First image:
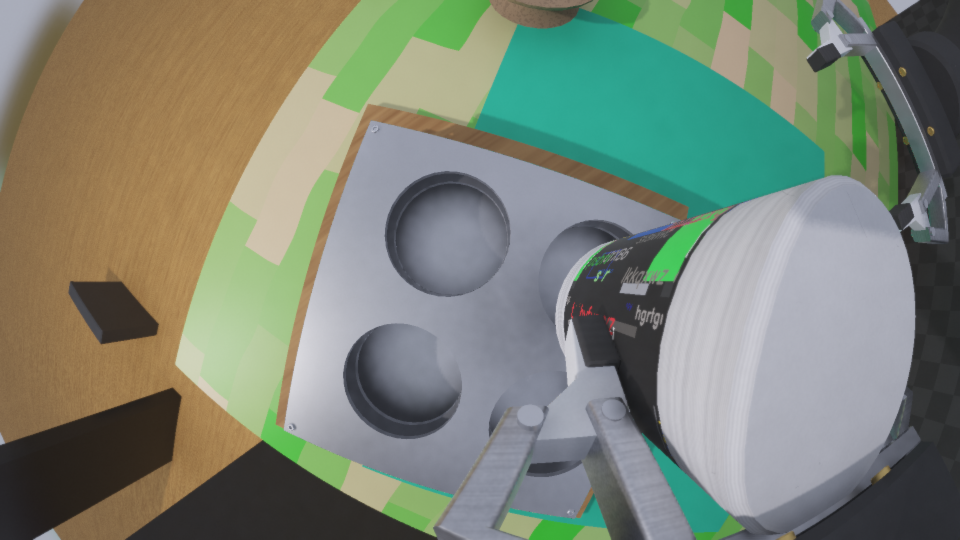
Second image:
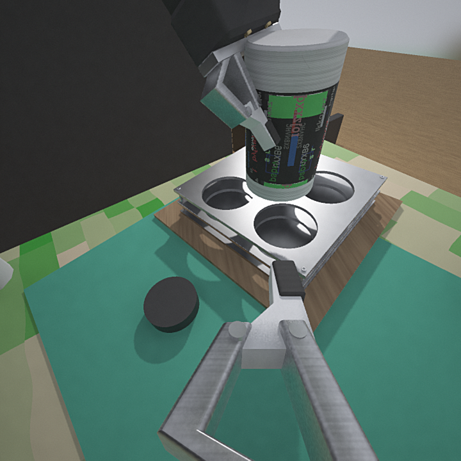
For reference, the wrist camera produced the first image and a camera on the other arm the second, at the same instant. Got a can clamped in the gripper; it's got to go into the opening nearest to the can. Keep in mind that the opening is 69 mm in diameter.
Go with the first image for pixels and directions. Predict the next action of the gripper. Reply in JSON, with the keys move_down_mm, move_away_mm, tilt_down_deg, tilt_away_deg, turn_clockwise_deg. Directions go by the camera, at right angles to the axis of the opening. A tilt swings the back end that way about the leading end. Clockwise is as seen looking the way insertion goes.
{"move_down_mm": -14.2, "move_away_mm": 2.7, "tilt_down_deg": 0, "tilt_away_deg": 0, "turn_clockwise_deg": 0}
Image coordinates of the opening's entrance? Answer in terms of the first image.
(599,281)
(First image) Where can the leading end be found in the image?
(625,314)
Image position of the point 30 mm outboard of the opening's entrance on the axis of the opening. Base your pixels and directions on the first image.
(619,281)
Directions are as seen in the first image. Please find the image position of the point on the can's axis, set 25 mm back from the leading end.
(652,321)
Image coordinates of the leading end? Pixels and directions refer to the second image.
(278,182)
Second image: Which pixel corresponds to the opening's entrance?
(285,223)
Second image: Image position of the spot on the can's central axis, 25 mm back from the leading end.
(281,158)
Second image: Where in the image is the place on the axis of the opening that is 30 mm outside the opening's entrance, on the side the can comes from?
(288,202)
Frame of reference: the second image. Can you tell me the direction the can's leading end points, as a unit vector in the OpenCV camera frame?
[0.06, 0.67, 0.74]
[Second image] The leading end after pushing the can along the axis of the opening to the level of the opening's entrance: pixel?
(274,217)
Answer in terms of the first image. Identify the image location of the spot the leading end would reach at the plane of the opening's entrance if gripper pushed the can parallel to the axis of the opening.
(591,306)
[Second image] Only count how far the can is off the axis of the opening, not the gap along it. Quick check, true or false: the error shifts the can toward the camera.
False
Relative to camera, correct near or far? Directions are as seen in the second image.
Near
